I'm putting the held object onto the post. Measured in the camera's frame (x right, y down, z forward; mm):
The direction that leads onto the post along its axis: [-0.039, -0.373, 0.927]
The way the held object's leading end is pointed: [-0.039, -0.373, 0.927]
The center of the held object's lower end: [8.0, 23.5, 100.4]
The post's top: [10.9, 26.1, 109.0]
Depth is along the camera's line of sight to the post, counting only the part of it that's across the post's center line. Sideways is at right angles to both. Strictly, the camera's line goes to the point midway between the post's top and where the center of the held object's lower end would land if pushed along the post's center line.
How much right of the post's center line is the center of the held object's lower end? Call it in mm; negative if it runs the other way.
-2
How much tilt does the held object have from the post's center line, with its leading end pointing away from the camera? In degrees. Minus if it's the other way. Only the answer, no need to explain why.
0
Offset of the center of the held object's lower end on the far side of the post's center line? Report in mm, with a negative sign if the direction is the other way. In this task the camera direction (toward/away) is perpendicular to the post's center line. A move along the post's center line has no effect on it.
-6
